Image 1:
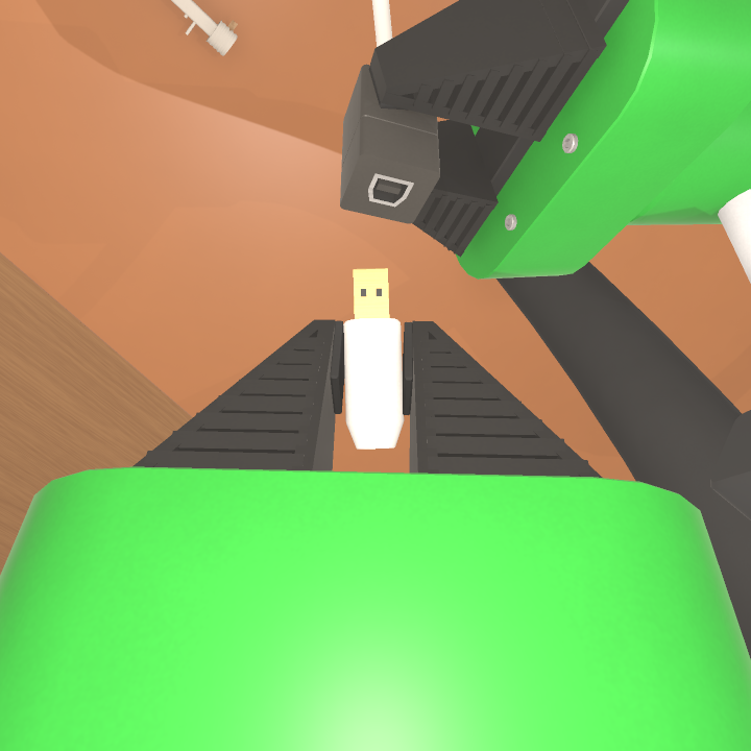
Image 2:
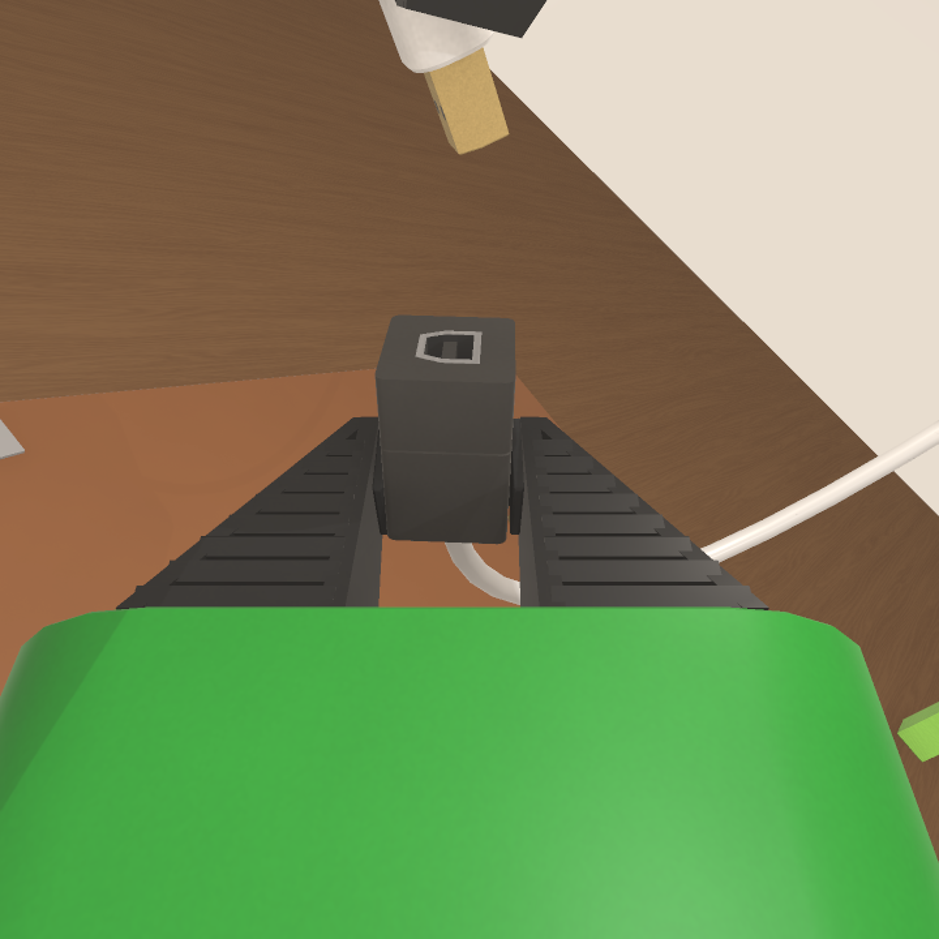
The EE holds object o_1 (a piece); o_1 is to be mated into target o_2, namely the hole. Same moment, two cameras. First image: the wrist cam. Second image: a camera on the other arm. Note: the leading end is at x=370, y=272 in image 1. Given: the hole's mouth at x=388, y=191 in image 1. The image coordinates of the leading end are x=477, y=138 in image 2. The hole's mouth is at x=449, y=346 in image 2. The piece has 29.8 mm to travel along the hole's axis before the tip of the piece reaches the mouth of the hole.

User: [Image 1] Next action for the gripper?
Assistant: Swing the piece's tail end 21° nearer to the camera, pivoting on its leading end. Turn it 18° clockwise, as seen from its tail end. Shift the piece 0.4 cm to the right and 0.6 cm further from the camera. Then slide it straight in.
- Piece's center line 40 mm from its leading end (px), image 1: x=375, y=441
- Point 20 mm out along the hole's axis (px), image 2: x=448, y=221
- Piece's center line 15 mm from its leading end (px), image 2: x=439, y=25
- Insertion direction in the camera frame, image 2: [-0.01, 0.79, 0.61]
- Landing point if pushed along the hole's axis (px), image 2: x=474, y=330
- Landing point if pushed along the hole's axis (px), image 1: x=371, y=176
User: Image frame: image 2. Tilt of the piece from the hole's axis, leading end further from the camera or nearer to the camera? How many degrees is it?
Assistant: Further, 8°
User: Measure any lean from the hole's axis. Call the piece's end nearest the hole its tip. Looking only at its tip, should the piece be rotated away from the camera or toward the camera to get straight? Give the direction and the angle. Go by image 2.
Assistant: Toward the camera, 8°
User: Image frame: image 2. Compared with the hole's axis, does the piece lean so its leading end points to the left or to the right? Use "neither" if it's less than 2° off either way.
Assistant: Right
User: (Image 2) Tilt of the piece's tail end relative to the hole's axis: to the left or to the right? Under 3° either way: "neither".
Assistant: Left
